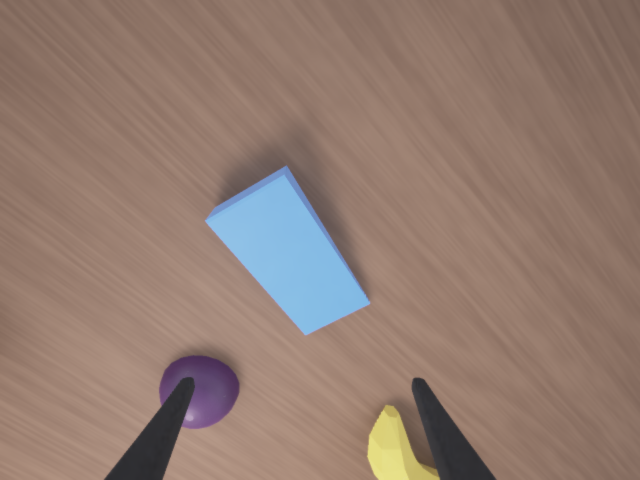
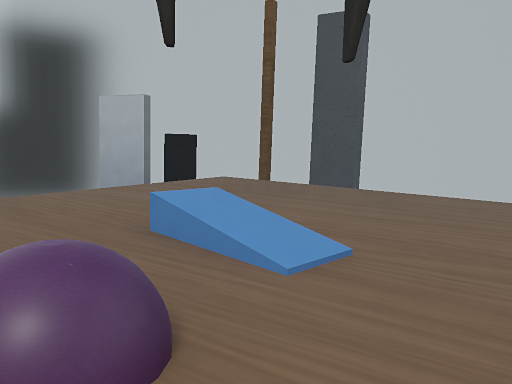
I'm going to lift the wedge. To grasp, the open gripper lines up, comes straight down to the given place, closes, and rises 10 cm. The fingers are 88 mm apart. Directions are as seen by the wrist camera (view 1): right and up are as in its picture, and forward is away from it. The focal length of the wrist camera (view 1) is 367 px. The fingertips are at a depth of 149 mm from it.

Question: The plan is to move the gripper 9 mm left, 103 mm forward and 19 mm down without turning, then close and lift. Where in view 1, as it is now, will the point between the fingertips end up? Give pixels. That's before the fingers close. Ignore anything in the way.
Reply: (297, 351)

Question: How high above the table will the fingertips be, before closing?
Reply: 11 mm

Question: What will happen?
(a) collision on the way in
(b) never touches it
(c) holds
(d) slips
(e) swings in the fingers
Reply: b
